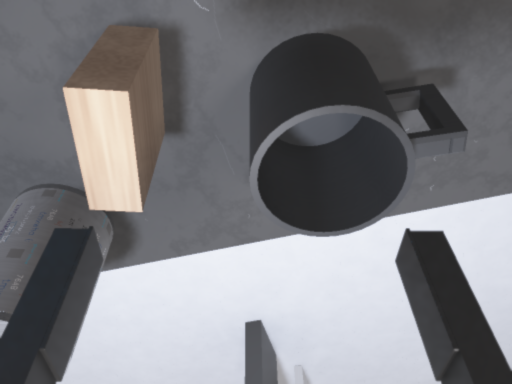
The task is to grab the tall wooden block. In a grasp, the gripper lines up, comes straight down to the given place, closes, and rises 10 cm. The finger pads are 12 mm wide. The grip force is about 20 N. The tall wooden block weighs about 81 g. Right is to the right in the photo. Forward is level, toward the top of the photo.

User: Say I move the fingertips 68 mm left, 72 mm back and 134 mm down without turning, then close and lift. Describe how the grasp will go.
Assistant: It's held firmly, and lifts cleanly.

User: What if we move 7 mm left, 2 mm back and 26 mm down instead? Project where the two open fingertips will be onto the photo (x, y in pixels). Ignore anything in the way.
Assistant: [102, 183] and [351, 185]

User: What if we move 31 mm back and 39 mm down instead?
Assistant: [149, 223] and [351, 224]

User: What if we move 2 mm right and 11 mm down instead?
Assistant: [119, 212] and [397, 214]

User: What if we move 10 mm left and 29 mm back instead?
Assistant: [85, 316] and [341, 316]
